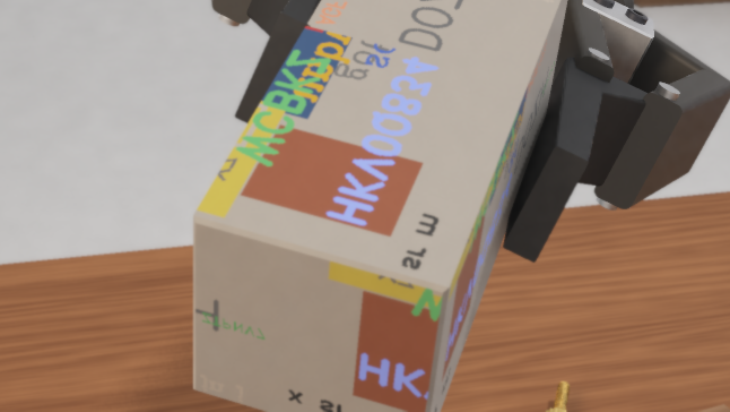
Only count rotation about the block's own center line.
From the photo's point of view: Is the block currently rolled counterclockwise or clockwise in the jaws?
Counterclockwise

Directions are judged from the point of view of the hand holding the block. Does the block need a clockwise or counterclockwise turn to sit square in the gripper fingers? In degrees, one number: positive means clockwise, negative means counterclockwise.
-15

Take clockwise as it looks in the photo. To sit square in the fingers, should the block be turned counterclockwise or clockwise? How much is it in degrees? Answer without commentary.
Clockwise, 15 degrees

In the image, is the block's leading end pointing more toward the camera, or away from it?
Toward

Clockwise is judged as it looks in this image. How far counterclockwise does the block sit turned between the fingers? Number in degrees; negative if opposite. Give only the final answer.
15
